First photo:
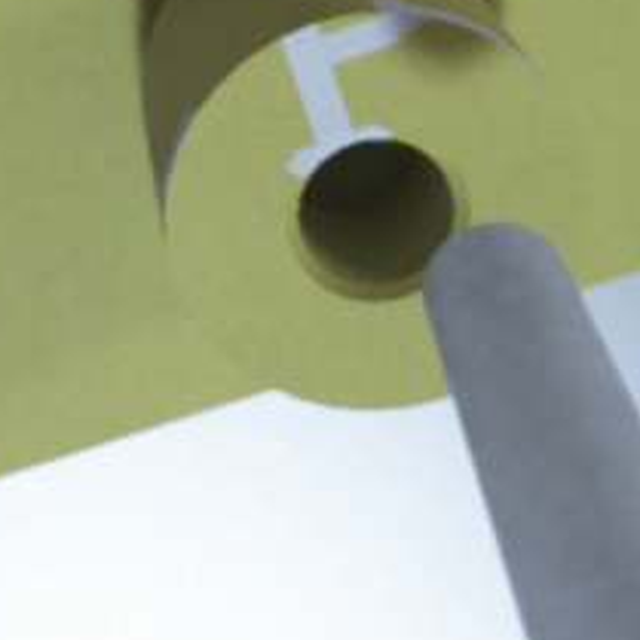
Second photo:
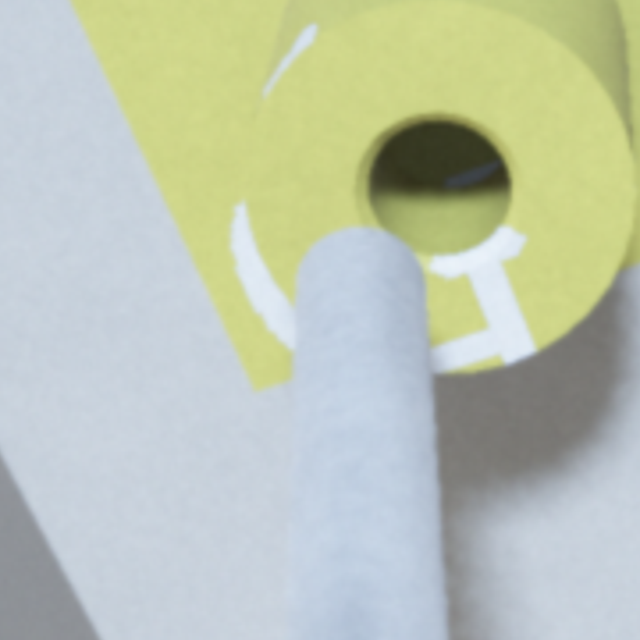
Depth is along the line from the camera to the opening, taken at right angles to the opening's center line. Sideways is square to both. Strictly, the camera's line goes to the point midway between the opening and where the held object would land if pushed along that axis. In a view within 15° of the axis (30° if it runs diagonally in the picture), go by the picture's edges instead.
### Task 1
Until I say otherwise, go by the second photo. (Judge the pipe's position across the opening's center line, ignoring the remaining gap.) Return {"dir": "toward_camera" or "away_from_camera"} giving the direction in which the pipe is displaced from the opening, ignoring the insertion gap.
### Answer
{"dir": "away_from_camera"}

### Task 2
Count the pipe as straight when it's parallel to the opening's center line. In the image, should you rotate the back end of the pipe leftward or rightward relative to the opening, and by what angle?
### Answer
Leftward, 4°

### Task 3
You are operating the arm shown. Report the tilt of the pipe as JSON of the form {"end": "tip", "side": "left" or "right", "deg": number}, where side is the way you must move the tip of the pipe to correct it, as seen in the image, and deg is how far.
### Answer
{"end": "tip", "side": "right", "deg": 4}

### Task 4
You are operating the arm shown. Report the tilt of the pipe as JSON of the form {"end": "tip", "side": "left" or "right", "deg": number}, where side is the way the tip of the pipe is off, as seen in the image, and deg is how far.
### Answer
{"end": "tip", "side": "left", "deg": 4}

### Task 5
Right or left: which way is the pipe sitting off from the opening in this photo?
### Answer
left
